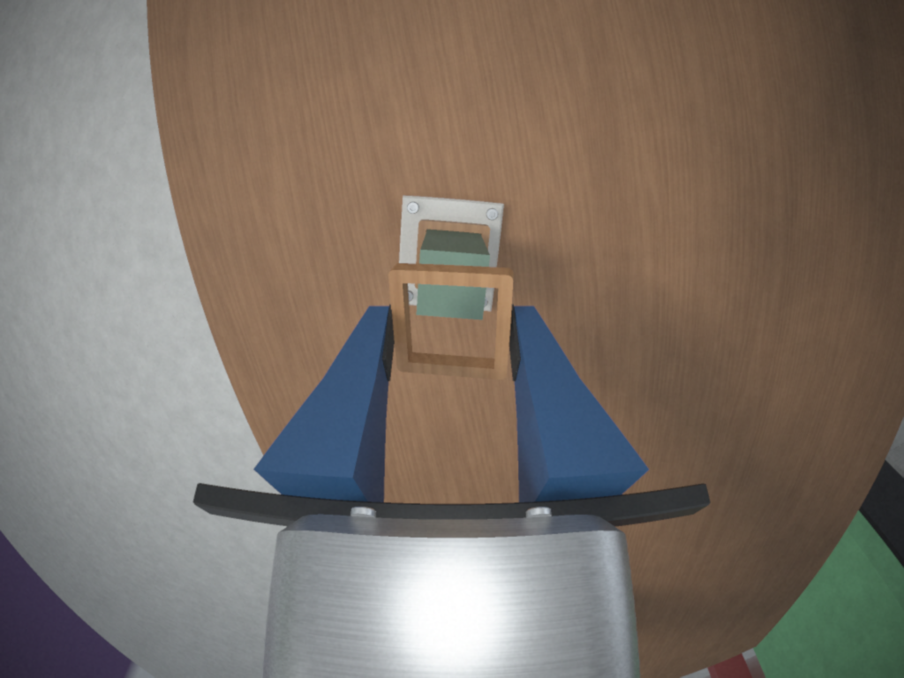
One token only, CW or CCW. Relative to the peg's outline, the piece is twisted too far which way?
CCW

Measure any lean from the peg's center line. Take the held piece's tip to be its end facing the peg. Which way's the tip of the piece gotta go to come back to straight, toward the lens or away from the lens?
Away

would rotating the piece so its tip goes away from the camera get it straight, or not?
yes

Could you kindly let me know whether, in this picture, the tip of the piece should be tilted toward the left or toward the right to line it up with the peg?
The tip should be tilted toward the left.

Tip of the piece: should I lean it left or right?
Left.

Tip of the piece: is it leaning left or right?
Right.
